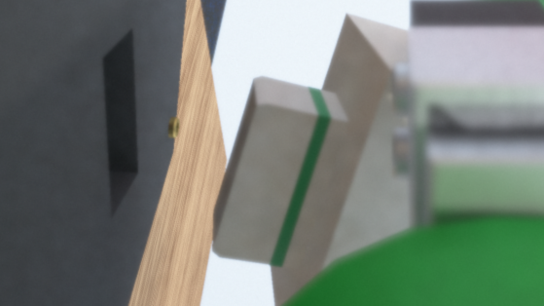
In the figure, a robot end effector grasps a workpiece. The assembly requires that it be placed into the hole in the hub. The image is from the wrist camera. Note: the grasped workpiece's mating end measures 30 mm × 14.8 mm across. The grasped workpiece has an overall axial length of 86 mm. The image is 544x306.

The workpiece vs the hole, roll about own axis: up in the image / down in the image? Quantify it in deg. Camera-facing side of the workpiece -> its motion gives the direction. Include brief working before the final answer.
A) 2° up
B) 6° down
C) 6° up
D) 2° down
Across its tip, its midline runs from [212, 230] to [255, 90]
Matched to the hole, that would run from [213, 225] to [255, 94]
So it's rolled about 6° up in the image
So: C

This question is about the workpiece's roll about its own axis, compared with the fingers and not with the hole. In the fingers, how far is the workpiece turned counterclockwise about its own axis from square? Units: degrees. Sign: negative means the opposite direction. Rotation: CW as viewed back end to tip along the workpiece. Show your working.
Across its tip, its midline runs from [212, 230] to [255, 90]
Square in the fingers, that would run from [212, 227] to [255, 92]
So it's rolled about 4° clockwise
So: -4

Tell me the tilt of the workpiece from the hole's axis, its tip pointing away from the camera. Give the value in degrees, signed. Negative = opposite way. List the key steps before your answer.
If it were straight, the workpiece would be seen about 82° from end-on
It's seen about 97° from end-on
Its back end leans 97 - 82 = 15° away from the camera, so its tip points toward the camera
So: -15

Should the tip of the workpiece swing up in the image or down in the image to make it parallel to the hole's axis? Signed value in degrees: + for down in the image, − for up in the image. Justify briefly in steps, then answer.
Tip at [233, 161]
30 mm back along its center line: [384, 191]
If it were straight, that would be at [396, 171]
The difference has a component of 22.3 px down in the image
At about 5.3 px/mm, that's 22.3 / 5.3 = 4.2 mm
Its back end leans asin(4.2 / 30) = 8° that way, so its tip points up in the image
So: 8

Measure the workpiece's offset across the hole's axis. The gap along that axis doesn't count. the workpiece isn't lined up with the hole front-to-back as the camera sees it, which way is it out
back, away from the camera

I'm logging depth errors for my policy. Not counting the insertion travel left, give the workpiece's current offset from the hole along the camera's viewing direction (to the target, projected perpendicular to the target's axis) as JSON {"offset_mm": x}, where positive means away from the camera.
{"offset_mm": 2.6}

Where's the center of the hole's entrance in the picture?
[122, 121]

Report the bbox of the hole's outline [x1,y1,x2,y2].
[102, 27, 138, 218]

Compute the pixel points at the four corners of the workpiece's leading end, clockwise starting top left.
[253, 78], [257, 104], [212, 251], [213, 210]

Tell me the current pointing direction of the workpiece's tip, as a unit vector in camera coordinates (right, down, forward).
[-0.91, -0.25, -0.32]

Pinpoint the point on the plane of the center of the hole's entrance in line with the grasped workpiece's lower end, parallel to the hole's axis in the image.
[122, 155]
